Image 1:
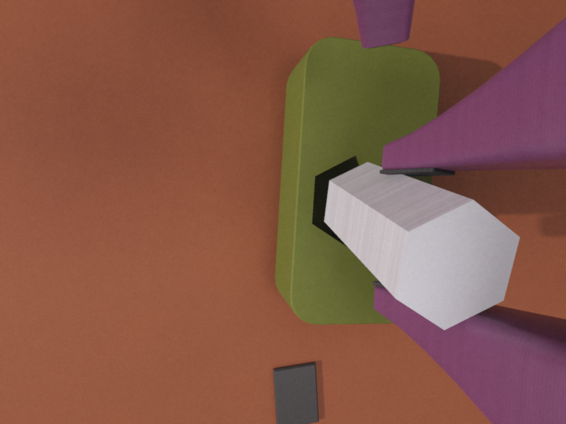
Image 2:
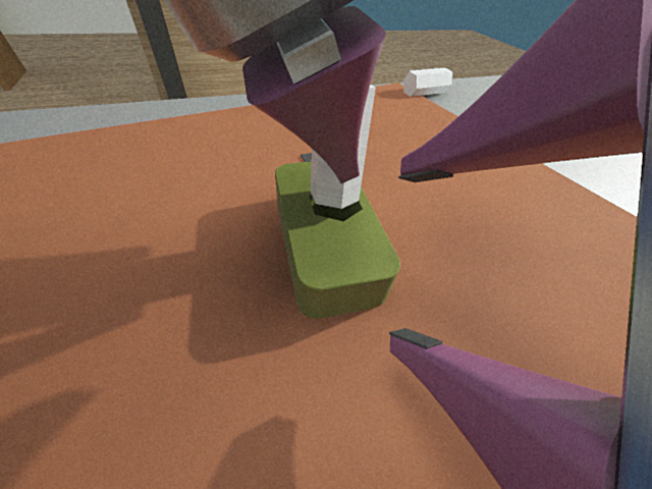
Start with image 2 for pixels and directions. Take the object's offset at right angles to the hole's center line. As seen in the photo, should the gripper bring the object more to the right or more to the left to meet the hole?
It should bring it more to the right.

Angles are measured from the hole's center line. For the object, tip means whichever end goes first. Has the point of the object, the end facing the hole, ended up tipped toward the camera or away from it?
Toward the camera

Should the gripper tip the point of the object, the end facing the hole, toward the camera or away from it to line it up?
Away from it

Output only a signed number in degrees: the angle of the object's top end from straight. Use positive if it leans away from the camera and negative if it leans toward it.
11
